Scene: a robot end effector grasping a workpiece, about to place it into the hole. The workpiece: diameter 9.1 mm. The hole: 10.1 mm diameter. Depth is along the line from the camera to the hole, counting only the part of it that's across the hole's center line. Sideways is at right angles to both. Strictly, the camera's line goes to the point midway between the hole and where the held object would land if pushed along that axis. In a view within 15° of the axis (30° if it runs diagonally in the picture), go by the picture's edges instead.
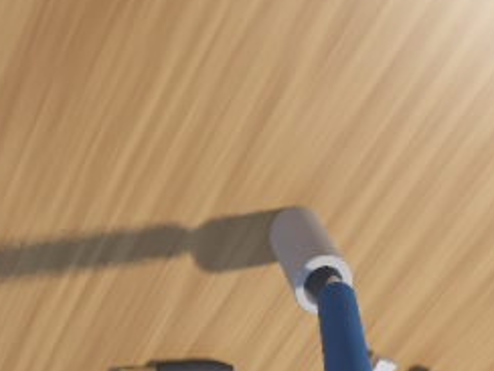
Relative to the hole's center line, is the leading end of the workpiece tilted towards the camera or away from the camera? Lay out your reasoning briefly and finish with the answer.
Leading end at [332, 275]
30 mm back along its center line: [340, 327]
If it were straight, that would be at [362, 328]
The difference has a component of 11.4 px towards the camera
At about 4.07 px/mm, that's 11.4 / 4.07 = 2.8 mm
Its rear end leans asin(2.8 / 30) = 5° that way, so its leading end points away from the camera
Final answer: Away

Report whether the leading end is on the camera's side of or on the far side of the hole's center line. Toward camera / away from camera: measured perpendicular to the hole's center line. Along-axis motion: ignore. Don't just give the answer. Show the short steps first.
Leading end at [332, 275], hole at [323, 286]
Gap along the axis ≈ 1.4 mm
Pushed straight in, it lands at [331, 273]
Its miss has a component of 6.5 px towards the camera
Scale that way ≈ 3.73 px/mm
Offset = 6.5 / 3.73 = 1.7 mm
Final answer: Camera's side

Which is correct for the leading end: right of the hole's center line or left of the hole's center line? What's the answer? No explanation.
Right
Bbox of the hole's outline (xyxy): [303, 265, 343, 305]
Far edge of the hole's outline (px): [332, 302]
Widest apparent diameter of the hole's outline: 43 px
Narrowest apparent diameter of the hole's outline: 37 px
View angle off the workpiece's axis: 21°
